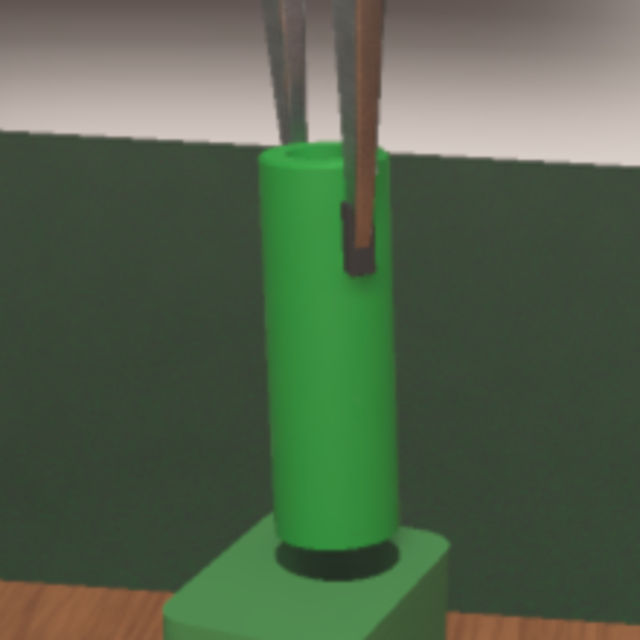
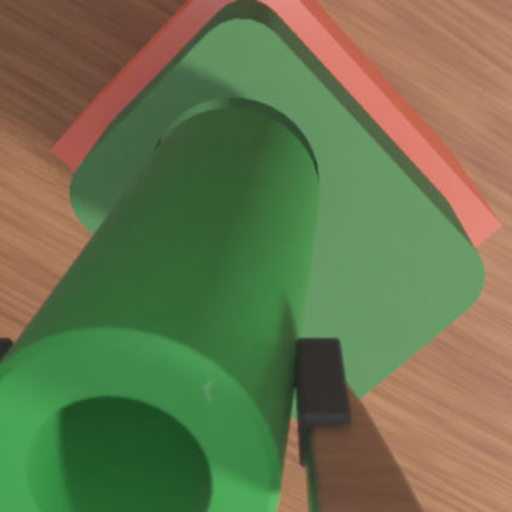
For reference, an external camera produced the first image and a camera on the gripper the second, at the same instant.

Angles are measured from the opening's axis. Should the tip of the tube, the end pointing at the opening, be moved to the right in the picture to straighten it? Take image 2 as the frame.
No
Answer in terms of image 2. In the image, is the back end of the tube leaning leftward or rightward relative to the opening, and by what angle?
Leftward, 5°
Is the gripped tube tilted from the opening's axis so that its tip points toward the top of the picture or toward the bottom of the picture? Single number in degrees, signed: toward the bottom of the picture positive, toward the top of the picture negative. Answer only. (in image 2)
-1
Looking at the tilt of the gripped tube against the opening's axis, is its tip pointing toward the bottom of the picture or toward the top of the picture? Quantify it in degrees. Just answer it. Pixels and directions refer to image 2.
1 degree up
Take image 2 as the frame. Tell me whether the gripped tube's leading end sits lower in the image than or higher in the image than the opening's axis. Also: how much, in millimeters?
0.2 mm lower
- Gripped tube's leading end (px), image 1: [337, 527]
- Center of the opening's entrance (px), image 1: [337, 554]
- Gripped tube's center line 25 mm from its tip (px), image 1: [334, 447]
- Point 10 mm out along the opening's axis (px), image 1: [338, 523]
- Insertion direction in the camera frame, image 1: [-0.04, 0.96, 0.29]
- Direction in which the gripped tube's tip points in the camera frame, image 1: [0.02, 0.97, 0.23]
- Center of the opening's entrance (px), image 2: [233, 183]
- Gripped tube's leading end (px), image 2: [232, 195]
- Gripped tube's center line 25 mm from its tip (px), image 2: [217, 233]
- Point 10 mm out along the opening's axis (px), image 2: [232, 195]
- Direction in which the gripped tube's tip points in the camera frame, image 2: [0.09, -0.43, 0.90]
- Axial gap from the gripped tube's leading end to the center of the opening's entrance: 8.9 mm
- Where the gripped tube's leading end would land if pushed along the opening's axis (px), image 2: [233, 184]
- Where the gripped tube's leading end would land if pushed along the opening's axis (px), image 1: [336, 554]
